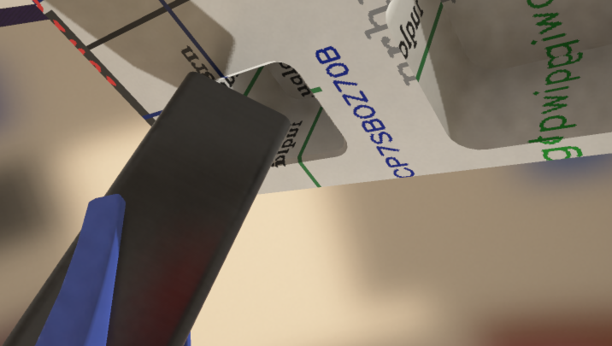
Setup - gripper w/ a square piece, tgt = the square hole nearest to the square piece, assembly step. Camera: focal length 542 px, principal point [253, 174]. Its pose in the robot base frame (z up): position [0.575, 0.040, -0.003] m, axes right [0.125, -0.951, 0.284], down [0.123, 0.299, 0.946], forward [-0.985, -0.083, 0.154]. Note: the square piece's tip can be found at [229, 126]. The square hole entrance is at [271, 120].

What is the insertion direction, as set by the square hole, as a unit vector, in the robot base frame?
[-0.58, -0.63, -0.52]
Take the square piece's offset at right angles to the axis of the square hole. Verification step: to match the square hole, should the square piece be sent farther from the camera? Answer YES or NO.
YES
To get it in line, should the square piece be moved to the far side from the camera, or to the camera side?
To the far side from the camera, 0.7 mm.
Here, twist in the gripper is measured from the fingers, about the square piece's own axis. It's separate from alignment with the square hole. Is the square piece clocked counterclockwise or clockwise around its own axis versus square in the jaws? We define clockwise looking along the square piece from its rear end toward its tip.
Clockwise
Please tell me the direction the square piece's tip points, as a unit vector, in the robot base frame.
[-0.58, -0.63, -0.52]
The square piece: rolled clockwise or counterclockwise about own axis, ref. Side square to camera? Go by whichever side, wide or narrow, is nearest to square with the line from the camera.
Counterclockwise
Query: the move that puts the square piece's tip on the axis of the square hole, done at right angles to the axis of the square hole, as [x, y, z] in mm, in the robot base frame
[0.3, -4.9, 5.6]
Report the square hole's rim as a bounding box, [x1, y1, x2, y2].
[196, 60, 349, 165]
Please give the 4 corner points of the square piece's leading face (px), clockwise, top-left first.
[188, 67], [293, 119], [264, 176], [175, 132]
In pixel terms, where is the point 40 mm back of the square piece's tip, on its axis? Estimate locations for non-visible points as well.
[136, 289]
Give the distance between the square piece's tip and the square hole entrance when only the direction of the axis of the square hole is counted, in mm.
7.6 mm
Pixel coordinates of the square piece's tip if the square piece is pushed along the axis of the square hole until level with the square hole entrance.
[243, 102]
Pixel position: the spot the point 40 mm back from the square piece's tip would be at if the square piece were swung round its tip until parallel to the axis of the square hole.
[136, 289]
